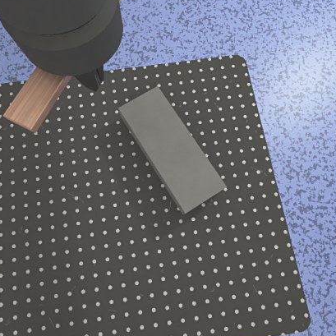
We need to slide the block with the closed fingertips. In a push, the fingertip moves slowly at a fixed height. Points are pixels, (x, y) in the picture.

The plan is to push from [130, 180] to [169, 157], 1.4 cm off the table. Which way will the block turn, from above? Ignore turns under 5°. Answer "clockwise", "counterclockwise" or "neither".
counterclockwise
